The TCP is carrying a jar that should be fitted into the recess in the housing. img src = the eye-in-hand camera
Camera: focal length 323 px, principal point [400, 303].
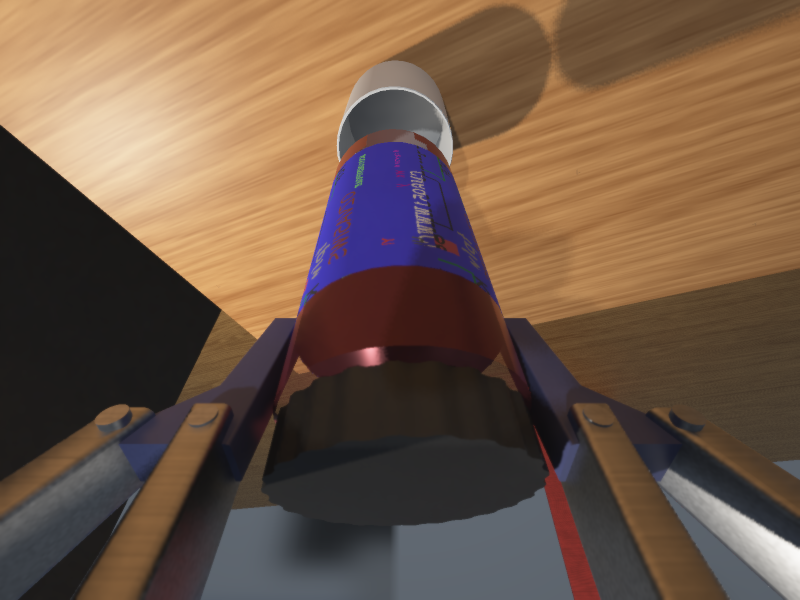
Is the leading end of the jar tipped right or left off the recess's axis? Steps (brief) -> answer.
Leading end at [393, 191]
50 mm back along its center line: [396, 254]
If it were straight, that would be at [392, 261]
The difference has a component of 4.2 px right
At about 2.76 px/mm, that's 4.2 / 2.76 = 1.5 mm
Its rear end leans asin(1.5 / 50) = 2° that way, so its leading end points left
Final answer: Left

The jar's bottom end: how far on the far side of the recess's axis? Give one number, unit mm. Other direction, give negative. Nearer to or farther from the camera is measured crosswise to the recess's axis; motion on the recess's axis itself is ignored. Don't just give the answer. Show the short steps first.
Leading end at [393, 191], recess at [395, 154]
Gap along the axis ≈ 45.7 mm
Pushed straight in, it lands at [395, 150]
Its miss has a component of 3.4 px closer to the camera
Scale that way ≈ 1.79 px/mm
Offset = 3.4 / 1.79 = 1.9 mm
Final answer: -1.9

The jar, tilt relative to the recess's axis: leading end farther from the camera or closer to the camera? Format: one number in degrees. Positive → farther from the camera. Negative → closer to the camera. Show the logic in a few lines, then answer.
Leading end at [393, 191]
50 mm back along its center line: [396, 254]
If it were straight, that would be at [392, 261]
The difference has a component of 6.3 px closer to the camera
At about 2.14 px/mm, that's 6.3 / 2.14 = 2.9 mm
Its rear end leans asin(2.9 / 50) = 3° that way, so its leading end points farther from the camera
Final answer: 3
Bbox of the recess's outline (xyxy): [339, 89, 451, 203]
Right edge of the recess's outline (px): [450, 156]
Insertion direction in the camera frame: [0.00, -0.74, 0.67]
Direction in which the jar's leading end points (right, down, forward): [-0.03, -0.70, 0.71]
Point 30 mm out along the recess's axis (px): [394, 179]
